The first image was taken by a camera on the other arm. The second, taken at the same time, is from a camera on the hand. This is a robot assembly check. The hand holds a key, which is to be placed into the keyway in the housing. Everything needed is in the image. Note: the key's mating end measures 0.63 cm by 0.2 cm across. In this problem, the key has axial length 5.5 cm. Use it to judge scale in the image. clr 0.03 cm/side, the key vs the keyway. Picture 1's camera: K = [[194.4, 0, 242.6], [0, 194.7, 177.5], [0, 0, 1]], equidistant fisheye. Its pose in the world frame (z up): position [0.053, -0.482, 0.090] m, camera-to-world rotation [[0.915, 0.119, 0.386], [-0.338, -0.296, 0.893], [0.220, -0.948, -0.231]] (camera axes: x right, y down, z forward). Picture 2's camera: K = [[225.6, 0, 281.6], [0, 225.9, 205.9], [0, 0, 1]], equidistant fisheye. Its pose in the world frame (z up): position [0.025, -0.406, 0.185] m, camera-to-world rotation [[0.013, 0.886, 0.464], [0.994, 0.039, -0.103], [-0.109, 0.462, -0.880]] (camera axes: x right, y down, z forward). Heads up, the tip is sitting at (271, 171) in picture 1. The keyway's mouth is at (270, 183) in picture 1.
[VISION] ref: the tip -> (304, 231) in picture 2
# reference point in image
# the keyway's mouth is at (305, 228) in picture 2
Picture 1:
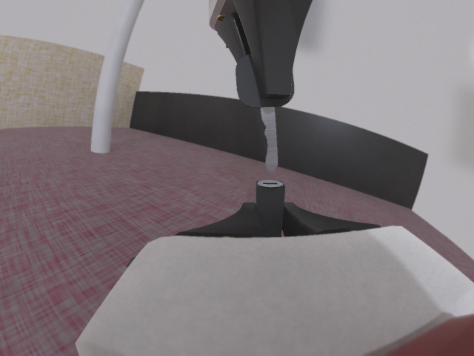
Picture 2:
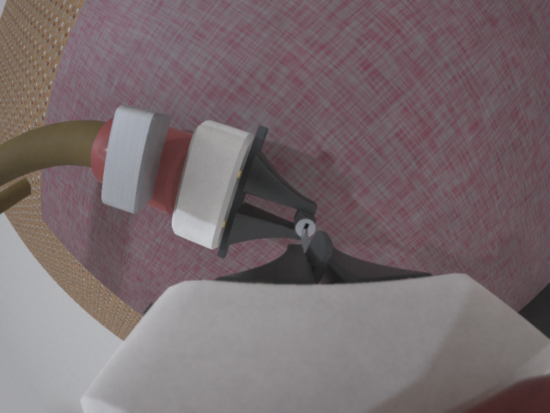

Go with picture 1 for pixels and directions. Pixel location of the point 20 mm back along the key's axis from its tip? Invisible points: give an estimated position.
(268, 127)

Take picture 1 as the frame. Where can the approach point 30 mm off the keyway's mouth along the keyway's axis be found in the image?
(271, 119)

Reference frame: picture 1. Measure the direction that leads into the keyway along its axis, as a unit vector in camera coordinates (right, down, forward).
[0.00, 0.97, 0.24]

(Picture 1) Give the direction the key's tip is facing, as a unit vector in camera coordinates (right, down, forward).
[0.08, 0.97, 0.23]

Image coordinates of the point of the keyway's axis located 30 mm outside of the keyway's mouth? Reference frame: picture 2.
(309, 250)

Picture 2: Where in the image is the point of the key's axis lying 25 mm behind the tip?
(308, 247)

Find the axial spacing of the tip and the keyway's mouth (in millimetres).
6

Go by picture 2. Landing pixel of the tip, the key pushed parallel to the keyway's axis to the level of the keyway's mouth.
(303, 227)

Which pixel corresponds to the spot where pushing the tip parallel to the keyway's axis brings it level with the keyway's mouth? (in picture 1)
(270, 184)

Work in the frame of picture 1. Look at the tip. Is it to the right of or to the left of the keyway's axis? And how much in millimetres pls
0 mm

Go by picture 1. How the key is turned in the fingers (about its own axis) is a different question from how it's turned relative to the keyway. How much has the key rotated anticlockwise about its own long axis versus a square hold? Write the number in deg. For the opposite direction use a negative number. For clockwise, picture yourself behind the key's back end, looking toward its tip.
-21

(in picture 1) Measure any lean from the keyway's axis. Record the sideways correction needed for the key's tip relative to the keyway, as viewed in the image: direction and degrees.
Left, 4°

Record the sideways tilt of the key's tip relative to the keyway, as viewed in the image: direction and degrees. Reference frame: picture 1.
Right, 4°

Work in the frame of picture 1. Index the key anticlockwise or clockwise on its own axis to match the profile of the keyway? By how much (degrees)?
0°
